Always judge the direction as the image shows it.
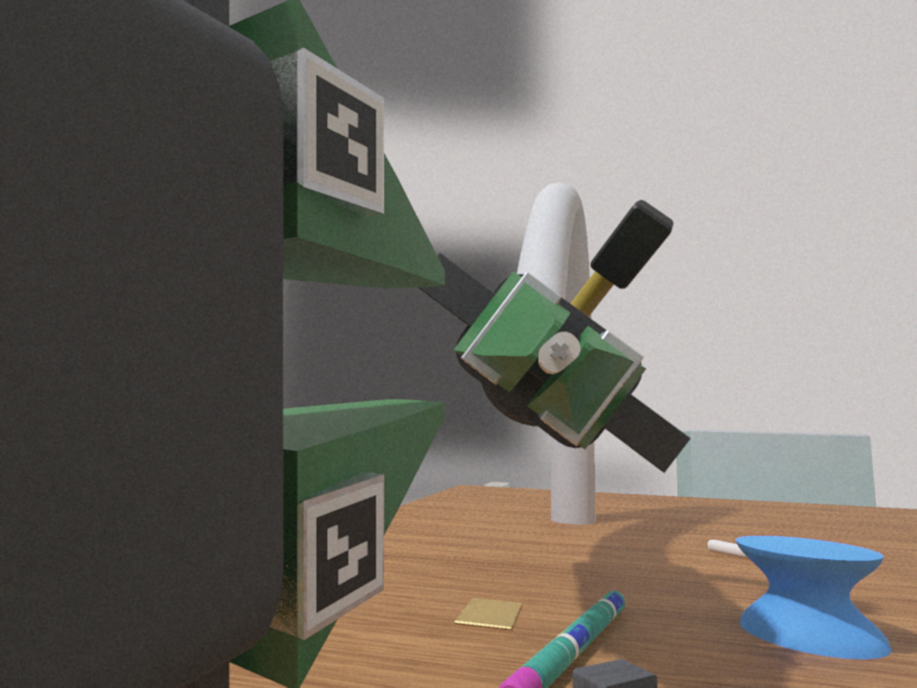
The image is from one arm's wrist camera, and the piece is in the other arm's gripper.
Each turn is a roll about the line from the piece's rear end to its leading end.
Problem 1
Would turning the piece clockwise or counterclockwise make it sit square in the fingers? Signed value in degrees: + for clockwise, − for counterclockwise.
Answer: -12

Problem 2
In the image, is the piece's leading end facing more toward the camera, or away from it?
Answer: toward
